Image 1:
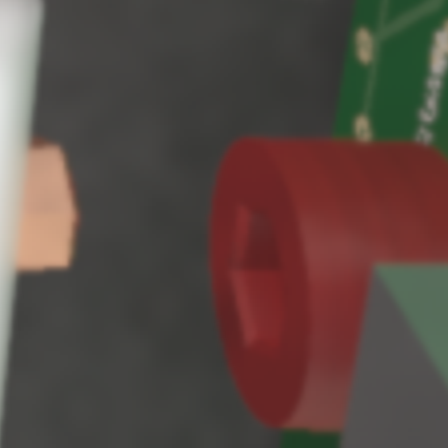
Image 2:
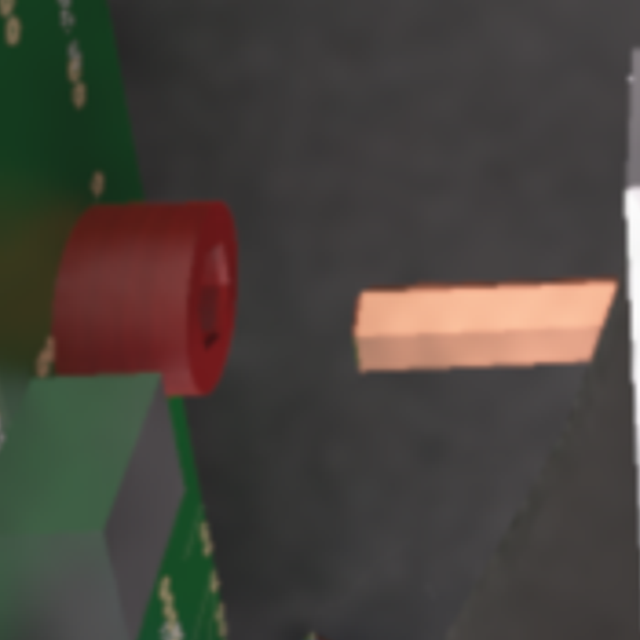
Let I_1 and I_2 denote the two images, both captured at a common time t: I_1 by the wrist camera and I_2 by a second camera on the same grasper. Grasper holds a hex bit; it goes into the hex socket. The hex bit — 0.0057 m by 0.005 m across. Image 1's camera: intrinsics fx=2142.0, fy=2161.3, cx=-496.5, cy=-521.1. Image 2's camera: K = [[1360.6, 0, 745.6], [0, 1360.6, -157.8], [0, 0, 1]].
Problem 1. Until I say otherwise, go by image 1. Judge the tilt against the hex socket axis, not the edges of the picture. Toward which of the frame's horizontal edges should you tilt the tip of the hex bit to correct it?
Toward the bottom edge

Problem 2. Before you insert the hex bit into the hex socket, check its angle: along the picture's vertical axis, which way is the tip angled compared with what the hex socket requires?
Up
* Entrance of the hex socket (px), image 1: x=257, y=279

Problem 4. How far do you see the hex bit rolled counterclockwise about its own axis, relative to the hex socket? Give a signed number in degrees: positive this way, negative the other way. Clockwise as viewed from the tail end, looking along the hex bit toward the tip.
-4

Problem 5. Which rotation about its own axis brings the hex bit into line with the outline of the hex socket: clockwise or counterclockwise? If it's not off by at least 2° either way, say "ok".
Counterclockwise

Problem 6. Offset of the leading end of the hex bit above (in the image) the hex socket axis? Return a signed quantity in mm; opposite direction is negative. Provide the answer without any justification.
3

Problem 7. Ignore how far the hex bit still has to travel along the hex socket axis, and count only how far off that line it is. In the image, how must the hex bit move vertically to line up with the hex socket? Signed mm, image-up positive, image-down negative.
-3 mm
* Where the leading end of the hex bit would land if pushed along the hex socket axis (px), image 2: x=222, y=333
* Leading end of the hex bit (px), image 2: x=361, y=327
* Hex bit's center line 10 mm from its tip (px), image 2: x=509, y=321
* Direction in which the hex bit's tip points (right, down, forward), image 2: [-1.00, 0.02, -0.05]
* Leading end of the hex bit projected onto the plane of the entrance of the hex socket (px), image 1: x=265, y=204
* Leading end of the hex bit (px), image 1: x=61, y=200

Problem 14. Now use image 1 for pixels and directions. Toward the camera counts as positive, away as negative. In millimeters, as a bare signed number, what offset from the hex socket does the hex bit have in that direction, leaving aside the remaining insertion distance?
2

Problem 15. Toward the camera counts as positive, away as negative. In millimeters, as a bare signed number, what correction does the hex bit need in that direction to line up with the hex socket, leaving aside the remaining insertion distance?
-2
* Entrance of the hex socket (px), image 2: x=213, y=295

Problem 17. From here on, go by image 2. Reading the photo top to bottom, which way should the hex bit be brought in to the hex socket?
Toward the top
